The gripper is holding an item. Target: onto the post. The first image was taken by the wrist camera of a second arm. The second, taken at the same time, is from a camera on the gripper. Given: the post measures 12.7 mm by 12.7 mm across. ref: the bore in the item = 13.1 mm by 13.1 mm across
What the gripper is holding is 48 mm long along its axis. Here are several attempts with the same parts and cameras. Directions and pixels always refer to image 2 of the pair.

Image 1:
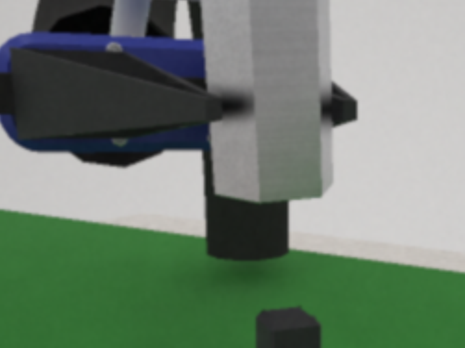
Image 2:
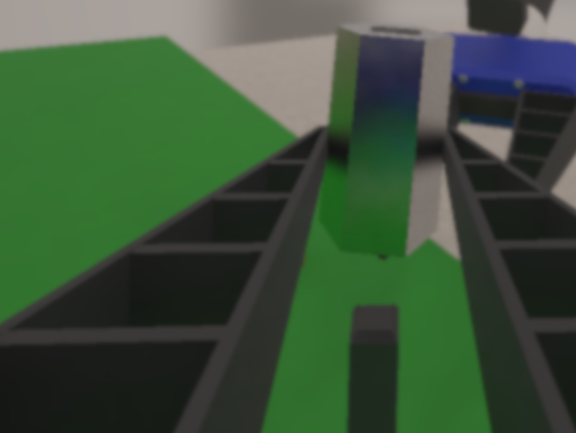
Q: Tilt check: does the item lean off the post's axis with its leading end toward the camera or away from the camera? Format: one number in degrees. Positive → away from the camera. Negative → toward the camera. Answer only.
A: -4
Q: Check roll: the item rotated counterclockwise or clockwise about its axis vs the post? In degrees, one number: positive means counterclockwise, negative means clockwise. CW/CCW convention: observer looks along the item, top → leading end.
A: -4
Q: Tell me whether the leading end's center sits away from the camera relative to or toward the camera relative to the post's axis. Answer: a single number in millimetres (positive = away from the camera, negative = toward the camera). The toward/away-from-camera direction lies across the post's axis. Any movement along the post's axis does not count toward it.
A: -7.6
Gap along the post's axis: 28.8 mm

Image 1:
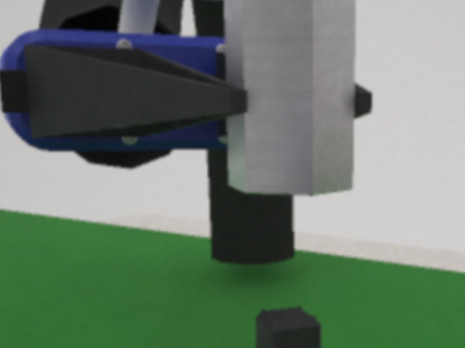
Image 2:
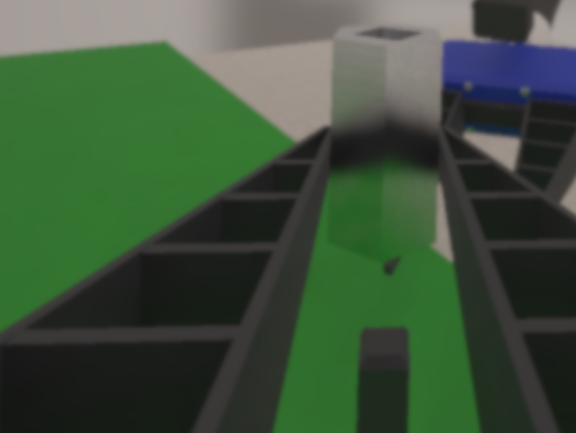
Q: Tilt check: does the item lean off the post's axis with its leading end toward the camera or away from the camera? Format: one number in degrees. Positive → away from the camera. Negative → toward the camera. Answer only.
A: 0
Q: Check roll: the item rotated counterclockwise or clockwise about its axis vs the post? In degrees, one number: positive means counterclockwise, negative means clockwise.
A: -31
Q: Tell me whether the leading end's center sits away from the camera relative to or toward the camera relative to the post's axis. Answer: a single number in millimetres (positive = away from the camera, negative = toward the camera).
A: -1.0
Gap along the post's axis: 30.0 mm

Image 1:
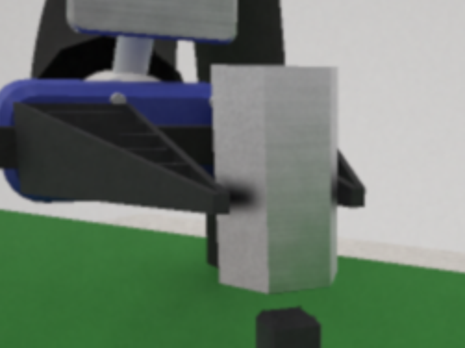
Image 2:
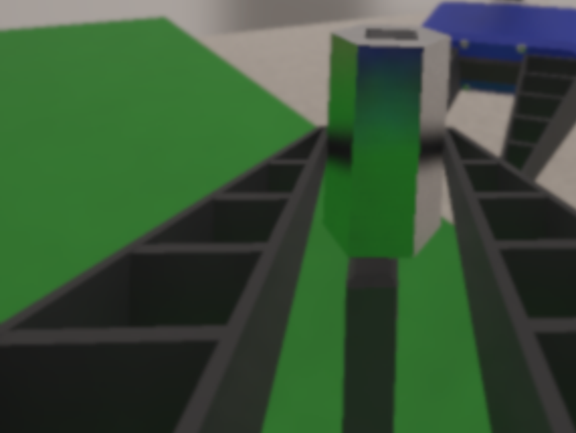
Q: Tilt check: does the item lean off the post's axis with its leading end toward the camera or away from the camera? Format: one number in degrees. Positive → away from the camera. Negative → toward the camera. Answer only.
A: -1
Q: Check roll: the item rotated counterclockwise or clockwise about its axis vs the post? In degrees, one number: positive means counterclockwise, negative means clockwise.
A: 0
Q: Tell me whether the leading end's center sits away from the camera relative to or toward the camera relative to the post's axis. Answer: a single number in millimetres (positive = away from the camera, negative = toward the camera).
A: 0.3
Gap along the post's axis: 9.0 mm
